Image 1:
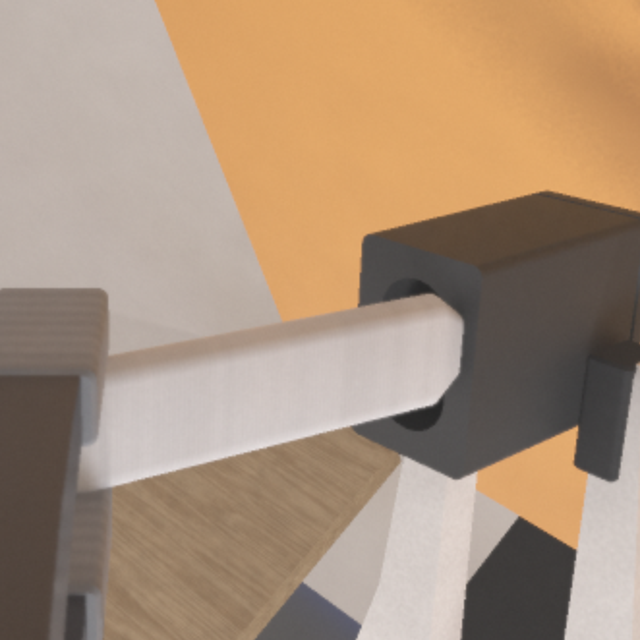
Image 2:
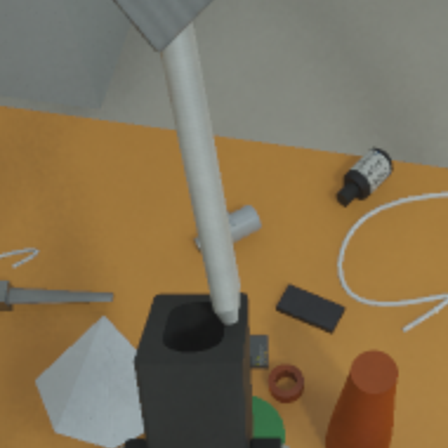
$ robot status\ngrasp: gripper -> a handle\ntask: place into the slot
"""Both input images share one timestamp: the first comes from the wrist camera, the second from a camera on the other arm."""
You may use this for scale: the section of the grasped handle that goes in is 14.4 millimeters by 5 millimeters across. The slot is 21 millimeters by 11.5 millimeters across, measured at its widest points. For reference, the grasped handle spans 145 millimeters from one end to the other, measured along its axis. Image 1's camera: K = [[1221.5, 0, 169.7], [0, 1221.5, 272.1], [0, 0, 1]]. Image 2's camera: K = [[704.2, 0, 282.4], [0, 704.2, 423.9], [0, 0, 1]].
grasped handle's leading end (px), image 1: (452, 344)
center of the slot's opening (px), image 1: (411, 355)
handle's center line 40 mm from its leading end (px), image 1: (183, 405)
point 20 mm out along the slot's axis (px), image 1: (302, 393)
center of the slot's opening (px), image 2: (195, 325)
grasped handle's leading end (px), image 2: (230, 314)
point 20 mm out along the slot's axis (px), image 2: (186, 224)
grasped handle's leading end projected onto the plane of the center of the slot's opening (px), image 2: (230, 316)
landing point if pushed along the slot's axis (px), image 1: (454, 343)
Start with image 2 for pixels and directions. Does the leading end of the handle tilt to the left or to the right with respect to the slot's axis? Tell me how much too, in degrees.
right, 7°
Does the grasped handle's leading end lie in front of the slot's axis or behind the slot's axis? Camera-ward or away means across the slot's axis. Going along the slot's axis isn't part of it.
behind
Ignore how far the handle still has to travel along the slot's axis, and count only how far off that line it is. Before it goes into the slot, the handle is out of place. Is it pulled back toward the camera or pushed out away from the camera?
Pushed out
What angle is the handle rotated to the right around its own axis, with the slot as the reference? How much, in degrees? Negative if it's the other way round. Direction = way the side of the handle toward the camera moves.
1
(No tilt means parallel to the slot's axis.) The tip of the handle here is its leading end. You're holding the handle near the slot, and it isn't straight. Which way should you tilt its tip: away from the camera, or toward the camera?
away
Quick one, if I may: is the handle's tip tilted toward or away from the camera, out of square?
Toward
